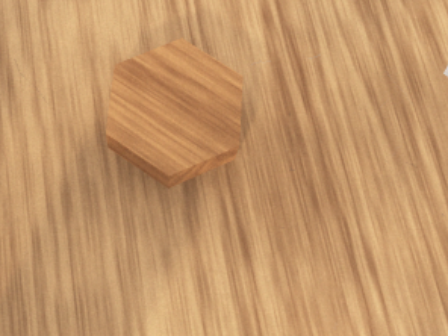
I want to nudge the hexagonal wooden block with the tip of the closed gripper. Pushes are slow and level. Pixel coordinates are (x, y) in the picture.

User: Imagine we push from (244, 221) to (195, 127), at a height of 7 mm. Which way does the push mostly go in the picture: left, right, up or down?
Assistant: up

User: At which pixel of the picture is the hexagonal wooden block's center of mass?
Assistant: (175, 112)

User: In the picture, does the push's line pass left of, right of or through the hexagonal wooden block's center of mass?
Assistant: Right of it

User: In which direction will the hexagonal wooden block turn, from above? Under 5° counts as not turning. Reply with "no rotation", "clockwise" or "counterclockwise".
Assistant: counterclockwise
